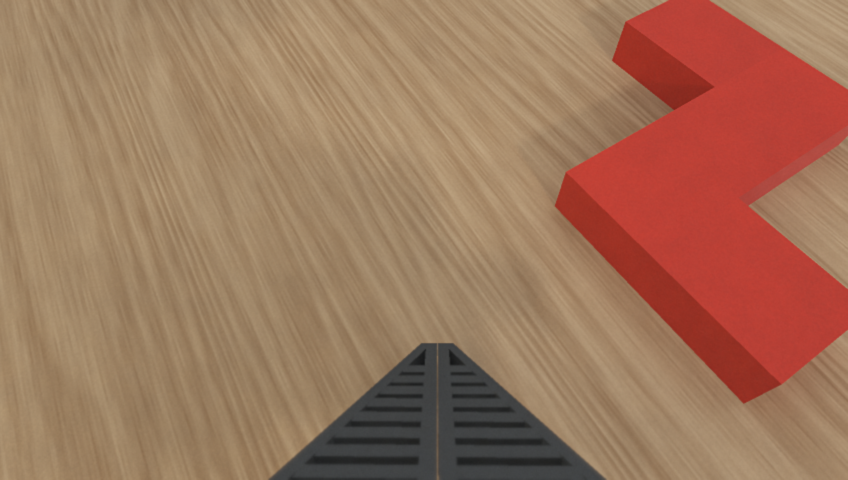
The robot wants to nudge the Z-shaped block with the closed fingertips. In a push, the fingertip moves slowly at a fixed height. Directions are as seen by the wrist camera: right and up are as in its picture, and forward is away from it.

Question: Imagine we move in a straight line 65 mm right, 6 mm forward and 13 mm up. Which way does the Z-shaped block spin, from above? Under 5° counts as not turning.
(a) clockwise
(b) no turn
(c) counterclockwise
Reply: c

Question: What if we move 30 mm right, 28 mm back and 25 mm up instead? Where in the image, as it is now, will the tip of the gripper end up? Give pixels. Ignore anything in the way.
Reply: (617, 244)

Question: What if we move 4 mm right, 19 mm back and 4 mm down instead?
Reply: (460, 397)

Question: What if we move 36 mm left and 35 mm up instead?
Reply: (276, 196)
